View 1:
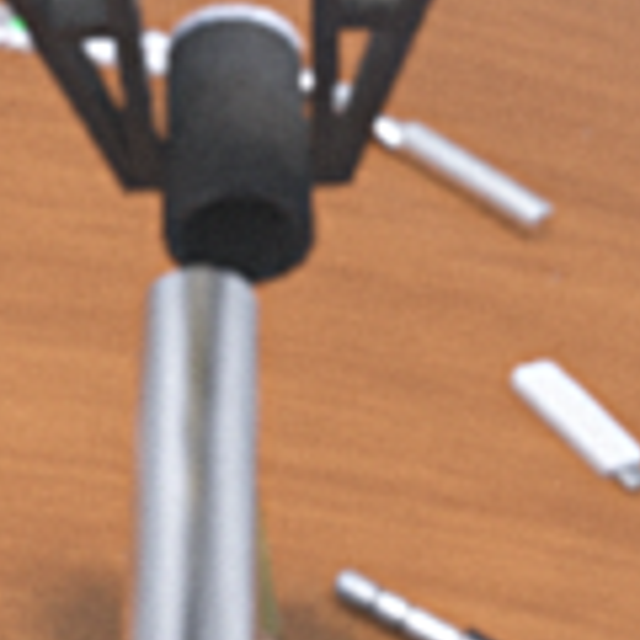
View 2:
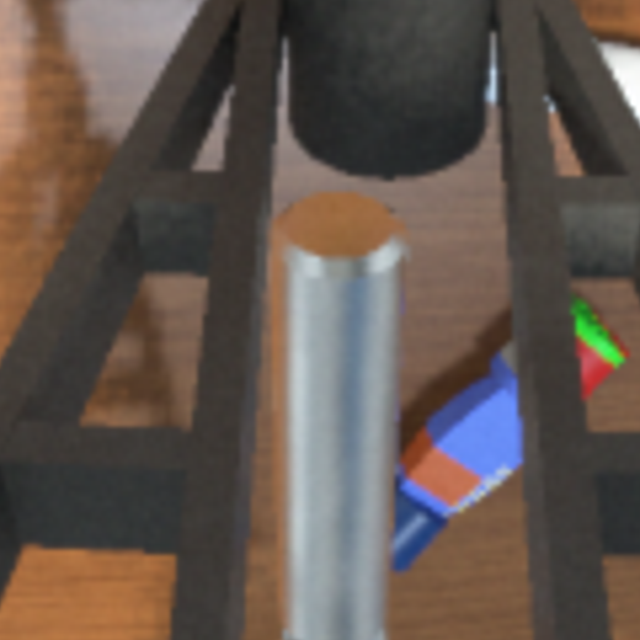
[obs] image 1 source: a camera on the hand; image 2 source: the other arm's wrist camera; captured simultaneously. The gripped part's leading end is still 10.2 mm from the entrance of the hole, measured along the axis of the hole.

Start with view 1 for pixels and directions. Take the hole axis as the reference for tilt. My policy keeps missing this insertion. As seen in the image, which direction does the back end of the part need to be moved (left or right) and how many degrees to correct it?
Right, 2 degrees
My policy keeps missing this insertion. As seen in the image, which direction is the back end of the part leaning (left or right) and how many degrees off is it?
Left, 2 degrees
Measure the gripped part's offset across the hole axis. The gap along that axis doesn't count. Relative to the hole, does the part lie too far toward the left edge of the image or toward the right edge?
It lies too far toward the left edge.
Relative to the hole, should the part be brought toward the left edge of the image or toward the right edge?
It should be brought toward the right edge.
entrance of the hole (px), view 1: (239, 239)
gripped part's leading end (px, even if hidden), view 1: (199, 302)
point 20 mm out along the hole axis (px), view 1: (244, 374)
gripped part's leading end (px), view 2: (339, 224)
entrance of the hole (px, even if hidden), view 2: (388, 122)
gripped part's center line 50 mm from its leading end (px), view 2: (334, 587)
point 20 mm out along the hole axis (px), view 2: (387, 302)
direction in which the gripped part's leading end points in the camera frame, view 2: [0.05, -0.86, -0.50]
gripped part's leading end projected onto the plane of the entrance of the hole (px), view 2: (337, 128)
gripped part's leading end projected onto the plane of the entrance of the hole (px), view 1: (198, 236)
